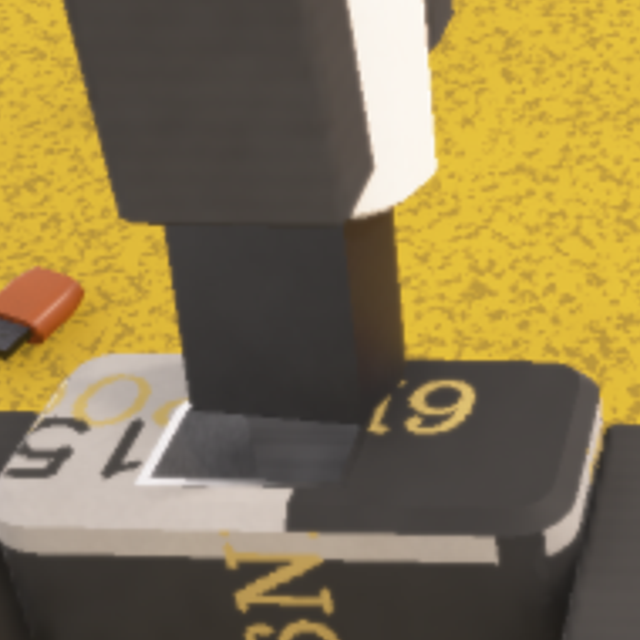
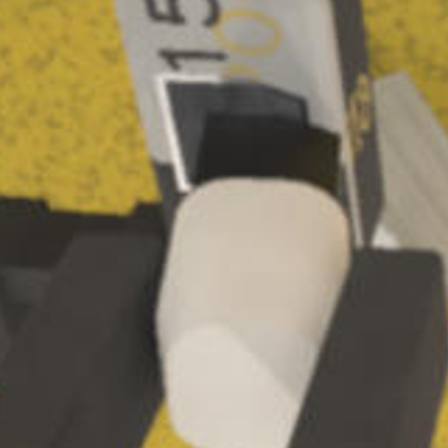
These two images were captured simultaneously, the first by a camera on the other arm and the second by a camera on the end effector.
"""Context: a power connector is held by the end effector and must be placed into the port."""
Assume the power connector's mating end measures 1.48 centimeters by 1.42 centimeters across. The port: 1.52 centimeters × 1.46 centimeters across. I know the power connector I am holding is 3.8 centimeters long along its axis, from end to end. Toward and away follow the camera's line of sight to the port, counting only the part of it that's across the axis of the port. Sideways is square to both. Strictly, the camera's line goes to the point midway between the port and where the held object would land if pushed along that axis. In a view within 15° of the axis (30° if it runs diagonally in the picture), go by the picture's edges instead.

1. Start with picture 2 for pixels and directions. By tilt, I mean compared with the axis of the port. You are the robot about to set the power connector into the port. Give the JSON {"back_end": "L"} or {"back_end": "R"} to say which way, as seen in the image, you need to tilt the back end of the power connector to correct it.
{"back_end": "L"}
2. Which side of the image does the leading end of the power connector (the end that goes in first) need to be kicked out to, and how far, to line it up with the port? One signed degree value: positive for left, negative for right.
-9°
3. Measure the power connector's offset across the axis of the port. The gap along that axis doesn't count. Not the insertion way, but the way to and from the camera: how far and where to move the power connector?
0.6 mm closer to the camera
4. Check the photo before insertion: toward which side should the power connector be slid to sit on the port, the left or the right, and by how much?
The left, 4.8 mm
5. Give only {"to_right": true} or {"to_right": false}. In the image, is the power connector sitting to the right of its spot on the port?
{"to_right": true}
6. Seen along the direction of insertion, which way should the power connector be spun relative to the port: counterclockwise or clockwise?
It should be spun counterclockwise.
